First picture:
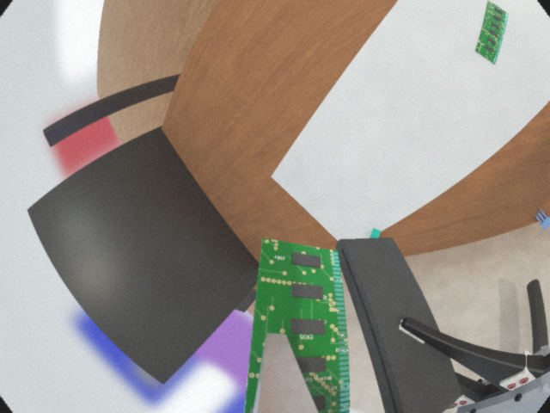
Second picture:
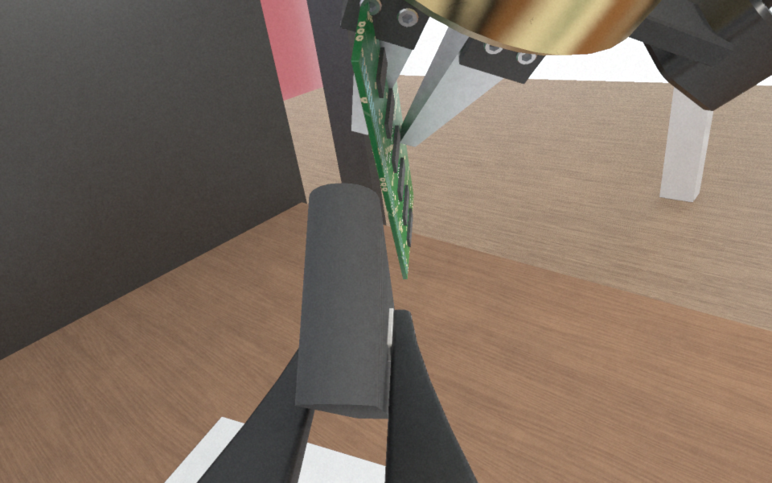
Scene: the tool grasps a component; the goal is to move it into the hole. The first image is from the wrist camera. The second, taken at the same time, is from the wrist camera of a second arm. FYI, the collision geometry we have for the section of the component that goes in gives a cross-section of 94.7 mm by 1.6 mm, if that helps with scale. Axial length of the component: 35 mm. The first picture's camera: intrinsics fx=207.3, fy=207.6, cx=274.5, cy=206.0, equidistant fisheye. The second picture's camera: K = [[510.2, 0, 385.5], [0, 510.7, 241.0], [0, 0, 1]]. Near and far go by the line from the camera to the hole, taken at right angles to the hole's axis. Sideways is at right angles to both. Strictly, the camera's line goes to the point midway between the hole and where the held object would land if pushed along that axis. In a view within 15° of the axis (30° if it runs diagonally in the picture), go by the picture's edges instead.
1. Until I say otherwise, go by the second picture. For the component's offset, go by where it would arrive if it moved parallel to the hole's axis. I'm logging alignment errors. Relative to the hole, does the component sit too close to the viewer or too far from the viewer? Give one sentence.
It sits too close to the viewer.
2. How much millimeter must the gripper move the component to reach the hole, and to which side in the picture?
4.1 mm to the left
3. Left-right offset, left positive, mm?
-4.1 mm
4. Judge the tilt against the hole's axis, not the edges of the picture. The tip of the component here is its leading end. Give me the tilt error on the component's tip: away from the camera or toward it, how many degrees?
Toward the camera, 9°
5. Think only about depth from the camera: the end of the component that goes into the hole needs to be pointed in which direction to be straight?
Away from the camera
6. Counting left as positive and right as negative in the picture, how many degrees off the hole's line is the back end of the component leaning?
-5°
